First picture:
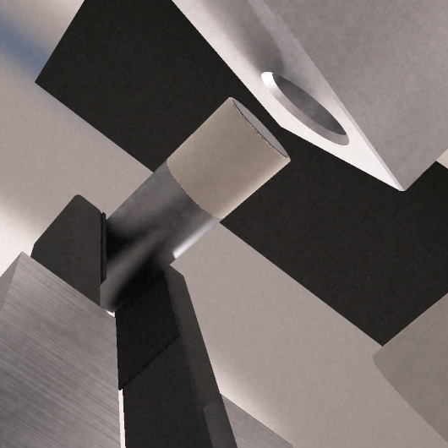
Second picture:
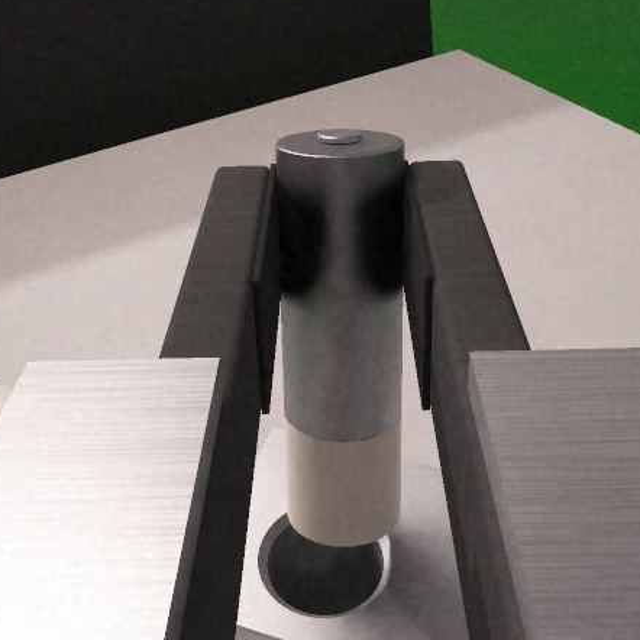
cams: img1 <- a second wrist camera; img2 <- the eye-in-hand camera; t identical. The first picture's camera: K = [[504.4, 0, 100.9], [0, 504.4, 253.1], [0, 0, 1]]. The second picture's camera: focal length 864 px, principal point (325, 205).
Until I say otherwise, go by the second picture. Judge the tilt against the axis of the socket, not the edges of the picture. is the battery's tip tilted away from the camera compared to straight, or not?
no

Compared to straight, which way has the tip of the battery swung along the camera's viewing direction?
Toward the camera

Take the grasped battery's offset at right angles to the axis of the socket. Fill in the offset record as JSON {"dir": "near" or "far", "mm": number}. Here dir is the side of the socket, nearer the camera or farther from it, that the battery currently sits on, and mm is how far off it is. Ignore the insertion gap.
{"dir": "far", "mm": 2.9}

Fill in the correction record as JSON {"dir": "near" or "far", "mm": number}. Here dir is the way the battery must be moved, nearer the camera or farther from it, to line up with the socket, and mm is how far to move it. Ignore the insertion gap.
{"dir": "near", "mm": 2.9}

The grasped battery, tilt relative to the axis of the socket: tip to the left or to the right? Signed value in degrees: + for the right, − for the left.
-0.9

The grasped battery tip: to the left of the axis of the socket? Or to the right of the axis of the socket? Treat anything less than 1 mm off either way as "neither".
Right

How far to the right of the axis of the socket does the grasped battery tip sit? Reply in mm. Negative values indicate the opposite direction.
3.7
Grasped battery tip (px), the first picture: (261, 127)
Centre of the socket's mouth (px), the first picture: (304, 109)
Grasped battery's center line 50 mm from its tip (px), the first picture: (121, 256)
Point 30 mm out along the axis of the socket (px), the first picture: (213, 207)
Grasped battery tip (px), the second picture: (343, 511)
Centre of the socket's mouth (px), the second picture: (325, 555)
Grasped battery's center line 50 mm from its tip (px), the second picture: (341, 256)
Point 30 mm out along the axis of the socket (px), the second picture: (320, 441)
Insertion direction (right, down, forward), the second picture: [0.03, 0.86, 0.52]
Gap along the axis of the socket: 8.8 mm
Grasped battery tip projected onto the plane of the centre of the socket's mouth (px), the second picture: (344, 542)
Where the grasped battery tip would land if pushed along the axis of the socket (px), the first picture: (288, 97)

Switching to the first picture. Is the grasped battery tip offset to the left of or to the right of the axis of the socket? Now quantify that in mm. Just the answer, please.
Left, 4.5 mm

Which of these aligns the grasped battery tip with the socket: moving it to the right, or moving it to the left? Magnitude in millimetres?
Right, 4.5 mm

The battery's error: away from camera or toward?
Away from the camera.

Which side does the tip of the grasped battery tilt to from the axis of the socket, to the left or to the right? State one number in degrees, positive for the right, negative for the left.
5.8

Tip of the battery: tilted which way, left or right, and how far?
5.8° to the right
